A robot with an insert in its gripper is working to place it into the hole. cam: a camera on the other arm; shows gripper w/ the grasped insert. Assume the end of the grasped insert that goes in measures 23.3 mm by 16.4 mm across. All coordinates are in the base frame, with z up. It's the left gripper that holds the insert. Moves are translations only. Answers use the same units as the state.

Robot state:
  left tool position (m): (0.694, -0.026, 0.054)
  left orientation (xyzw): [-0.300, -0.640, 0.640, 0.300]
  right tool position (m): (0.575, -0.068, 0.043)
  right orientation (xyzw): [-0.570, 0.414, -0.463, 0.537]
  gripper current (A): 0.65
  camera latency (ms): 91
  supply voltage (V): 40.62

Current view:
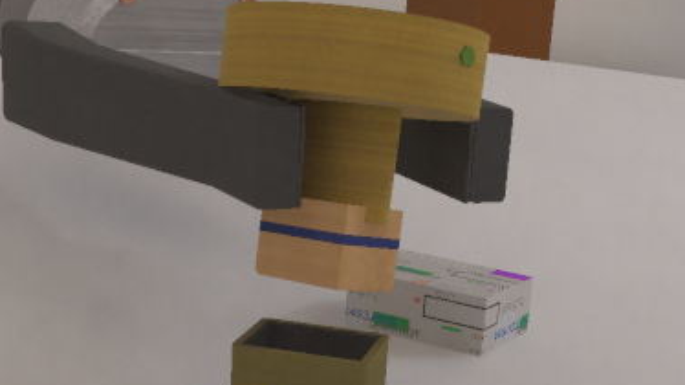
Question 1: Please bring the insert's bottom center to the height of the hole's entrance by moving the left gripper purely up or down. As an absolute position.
(0.694, -0.026, 0.044)
